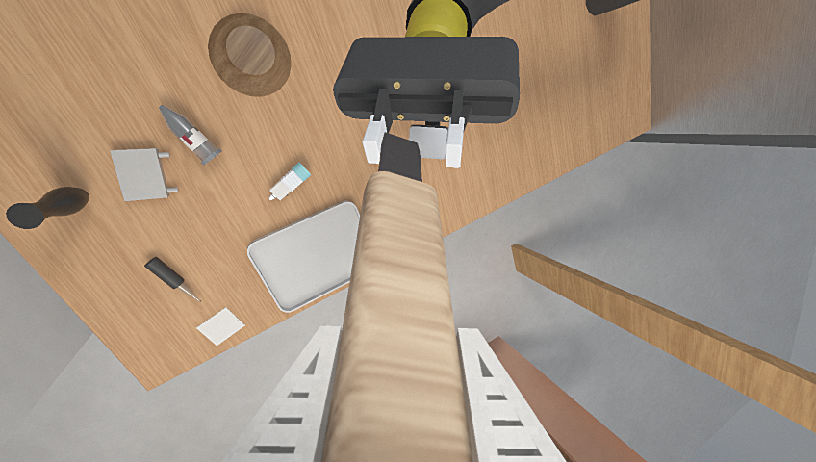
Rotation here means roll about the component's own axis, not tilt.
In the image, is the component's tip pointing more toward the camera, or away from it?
Away
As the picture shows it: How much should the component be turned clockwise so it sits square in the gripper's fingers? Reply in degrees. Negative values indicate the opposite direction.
-18.3
